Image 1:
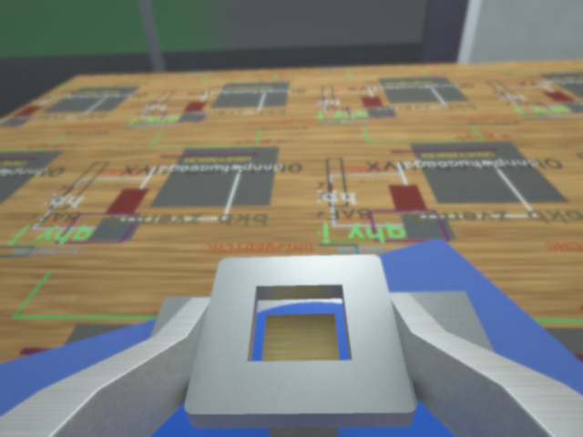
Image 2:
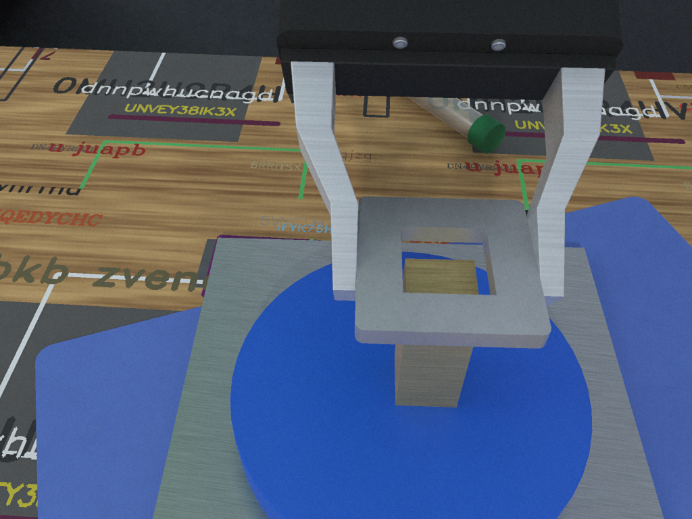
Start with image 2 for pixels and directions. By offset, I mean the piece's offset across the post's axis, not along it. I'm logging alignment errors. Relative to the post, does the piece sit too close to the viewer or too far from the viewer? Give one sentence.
It sits too far from the viewer.
